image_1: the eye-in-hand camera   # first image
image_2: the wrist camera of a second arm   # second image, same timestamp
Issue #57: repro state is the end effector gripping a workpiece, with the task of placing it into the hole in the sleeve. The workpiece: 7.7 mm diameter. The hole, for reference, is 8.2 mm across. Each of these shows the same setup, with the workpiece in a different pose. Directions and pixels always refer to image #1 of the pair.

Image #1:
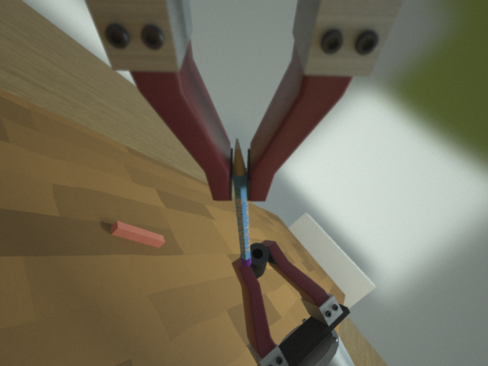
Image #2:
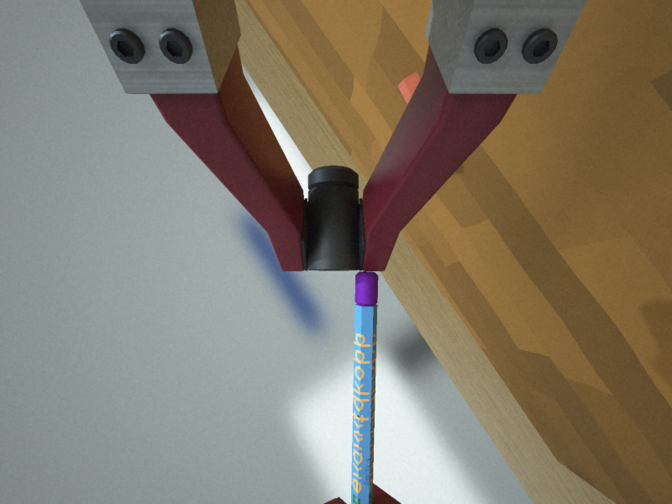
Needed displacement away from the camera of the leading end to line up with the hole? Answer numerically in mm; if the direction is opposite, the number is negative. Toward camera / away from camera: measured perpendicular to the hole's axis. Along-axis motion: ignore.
9

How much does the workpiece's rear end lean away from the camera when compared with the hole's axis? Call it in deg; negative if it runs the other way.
6
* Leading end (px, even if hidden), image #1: (246, 262)
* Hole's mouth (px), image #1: (257, 253)
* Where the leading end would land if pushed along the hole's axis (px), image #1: (246, 262)
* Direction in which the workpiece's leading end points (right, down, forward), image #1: [0.05, 0.69, 0.72]

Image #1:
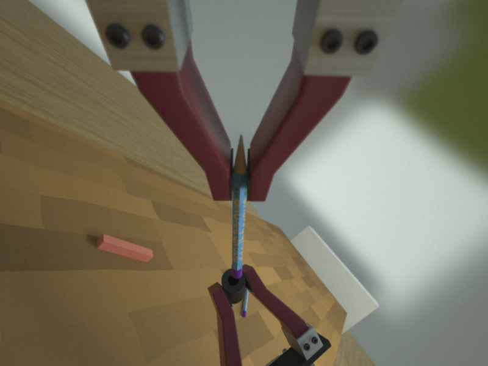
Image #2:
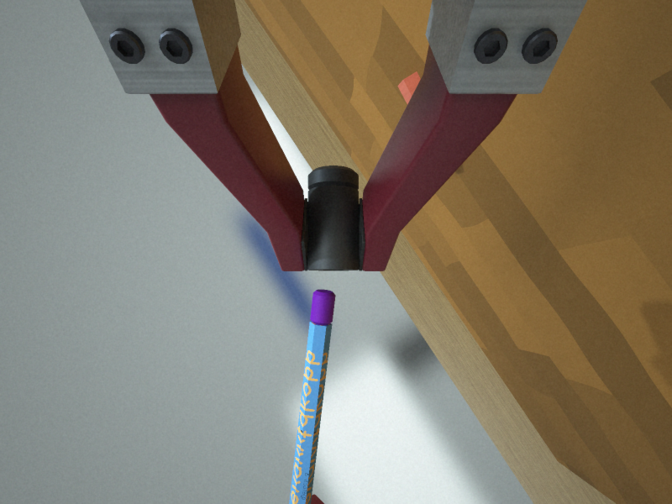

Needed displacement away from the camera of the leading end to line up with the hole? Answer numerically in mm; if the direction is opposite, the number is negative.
-2

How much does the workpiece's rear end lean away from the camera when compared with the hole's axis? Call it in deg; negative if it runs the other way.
11
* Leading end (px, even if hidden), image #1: (236, 274)
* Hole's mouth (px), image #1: (233, 279)
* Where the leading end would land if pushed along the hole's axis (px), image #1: (236, 277)
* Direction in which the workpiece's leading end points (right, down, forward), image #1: [-0.03, 0.76, 0.64]

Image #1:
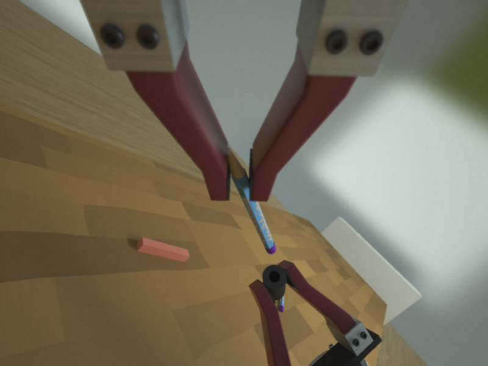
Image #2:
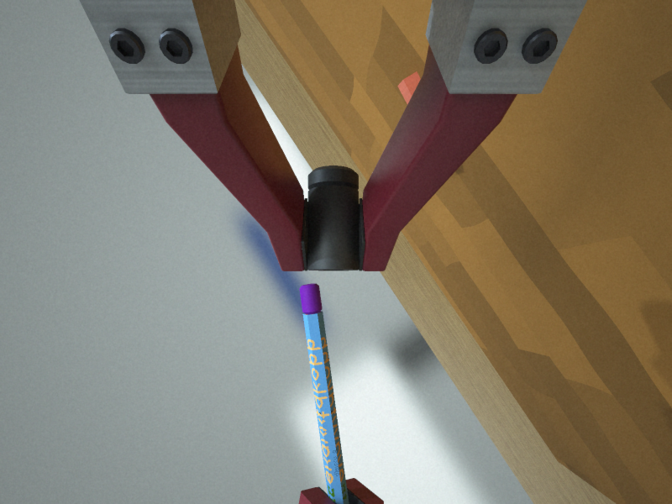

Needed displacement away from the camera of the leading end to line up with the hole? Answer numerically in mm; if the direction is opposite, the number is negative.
-18

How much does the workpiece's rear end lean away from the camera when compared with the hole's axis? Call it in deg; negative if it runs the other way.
-1
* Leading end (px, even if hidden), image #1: (271, 249)
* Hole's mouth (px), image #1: (274, 276)
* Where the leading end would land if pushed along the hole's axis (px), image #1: (271, 252)
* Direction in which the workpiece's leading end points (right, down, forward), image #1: [0.26, 0.59, 0.77]
